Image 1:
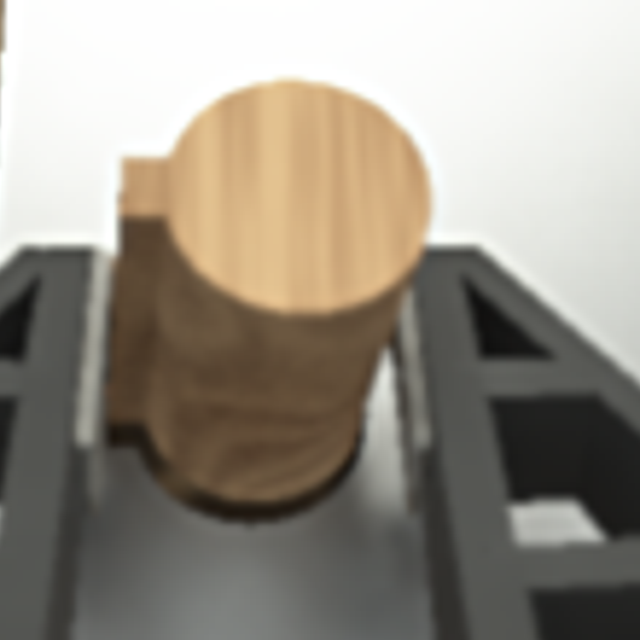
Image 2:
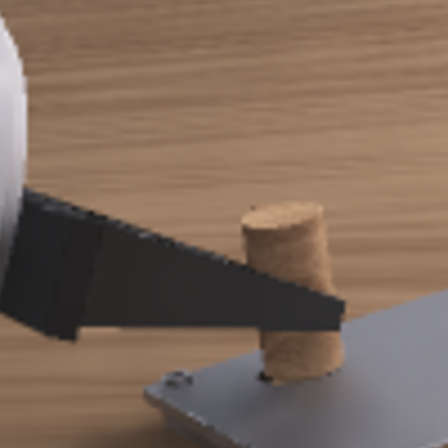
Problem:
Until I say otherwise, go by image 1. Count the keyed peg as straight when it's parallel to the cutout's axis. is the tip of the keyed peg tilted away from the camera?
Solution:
no

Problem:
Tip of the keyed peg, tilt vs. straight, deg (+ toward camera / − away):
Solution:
2°

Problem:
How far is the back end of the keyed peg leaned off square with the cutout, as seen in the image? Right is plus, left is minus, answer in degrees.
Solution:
2°

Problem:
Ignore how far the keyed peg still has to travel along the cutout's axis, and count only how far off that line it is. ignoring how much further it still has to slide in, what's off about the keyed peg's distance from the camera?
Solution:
it's too far
